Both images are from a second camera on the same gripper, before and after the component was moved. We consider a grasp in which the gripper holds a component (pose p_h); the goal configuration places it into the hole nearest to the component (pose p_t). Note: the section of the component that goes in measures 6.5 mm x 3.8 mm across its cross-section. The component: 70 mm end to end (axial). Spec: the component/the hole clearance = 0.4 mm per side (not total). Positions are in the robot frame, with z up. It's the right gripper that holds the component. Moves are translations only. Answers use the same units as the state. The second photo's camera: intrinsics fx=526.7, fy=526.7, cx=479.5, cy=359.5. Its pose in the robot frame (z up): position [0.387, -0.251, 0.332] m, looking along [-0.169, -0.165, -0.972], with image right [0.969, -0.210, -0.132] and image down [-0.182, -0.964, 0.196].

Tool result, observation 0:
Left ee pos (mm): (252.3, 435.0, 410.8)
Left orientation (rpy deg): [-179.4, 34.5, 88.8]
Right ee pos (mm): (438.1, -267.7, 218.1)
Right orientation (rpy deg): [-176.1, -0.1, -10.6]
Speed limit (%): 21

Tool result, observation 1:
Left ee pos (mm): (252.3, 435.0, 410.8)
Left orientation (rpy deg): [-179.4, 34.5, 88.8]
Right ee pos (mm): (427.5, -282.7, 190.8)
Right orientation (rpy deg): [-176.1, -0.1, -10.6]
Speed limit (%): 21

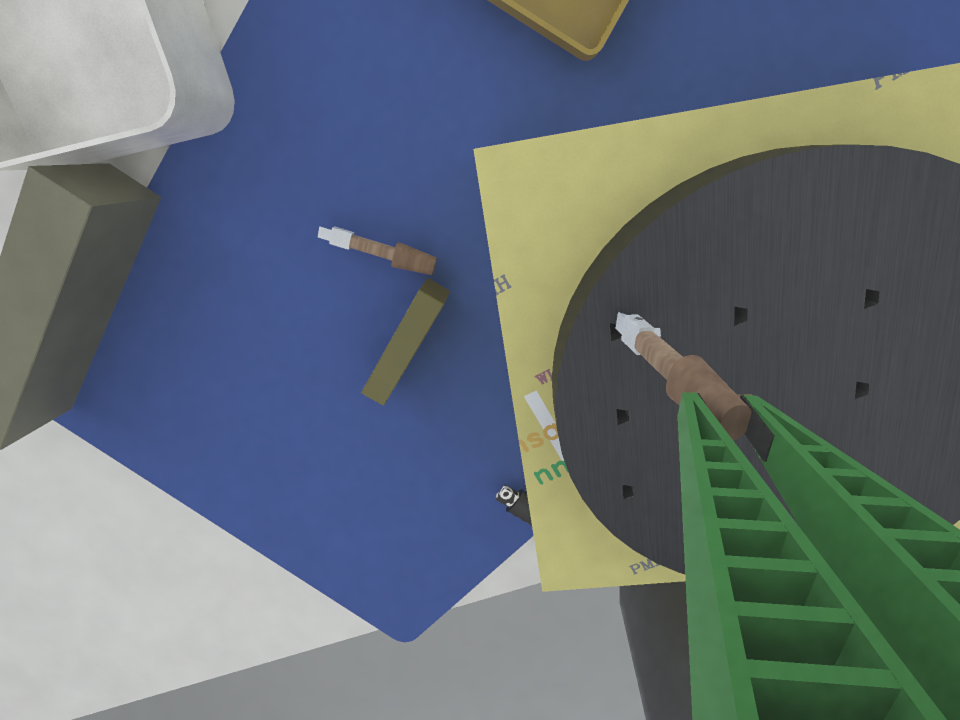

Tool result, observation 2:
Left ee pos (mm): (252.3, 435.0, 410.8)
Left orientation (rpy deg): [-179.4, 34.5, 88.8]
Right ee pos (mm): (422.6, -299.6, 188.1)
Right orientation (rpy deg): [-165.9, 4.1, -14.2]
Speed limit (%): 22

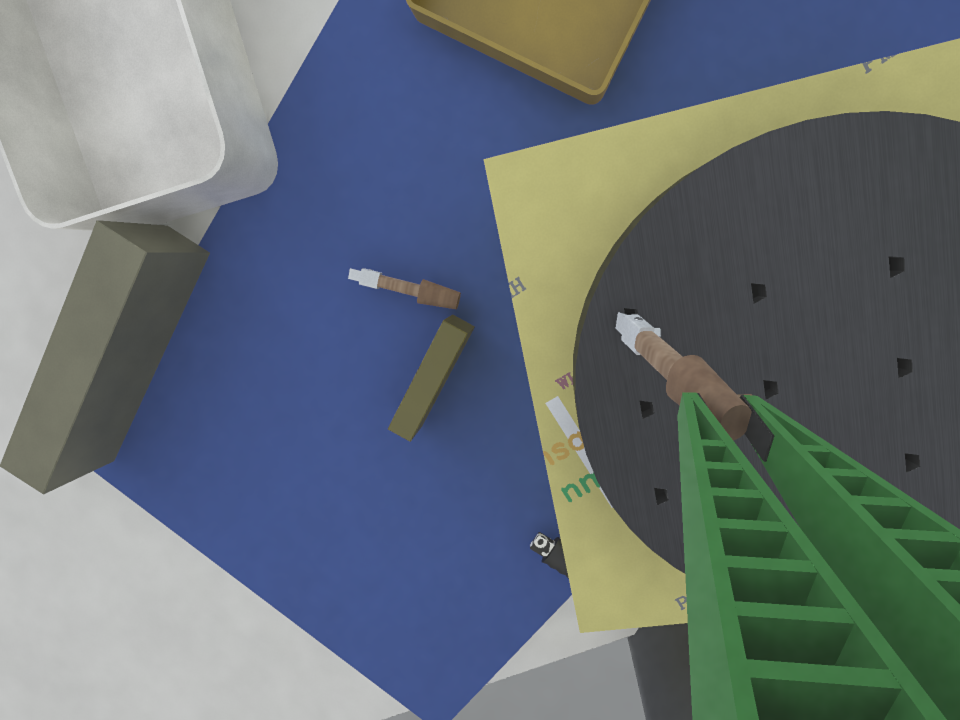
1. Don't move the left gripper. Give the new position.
(252.3, 435.0, 410.8)
